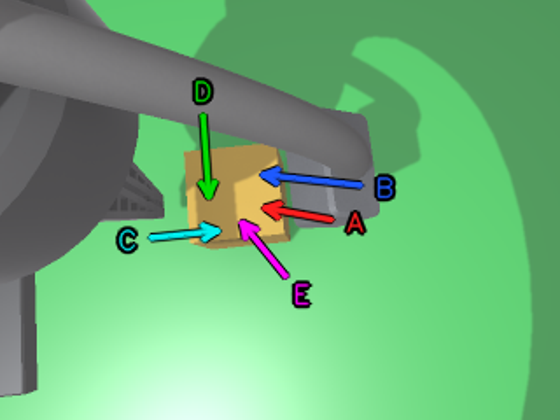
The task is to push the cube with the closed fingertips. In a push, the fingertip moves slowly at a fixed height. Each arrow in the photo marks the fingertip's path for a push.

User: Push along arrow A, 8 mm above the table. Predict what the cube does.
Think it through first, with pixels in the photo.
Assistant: The push goes from (331, 219) to (265, 208).
In the photo, it goes mostly left.
The center of mass is at (241, 200). Projected to the push's height, it's at (245, 204).
The push's line passes through the center of mass.
Pushing left, through the center of mass, slides it with almost no turn.
Answer: It slides along with almost no turn.
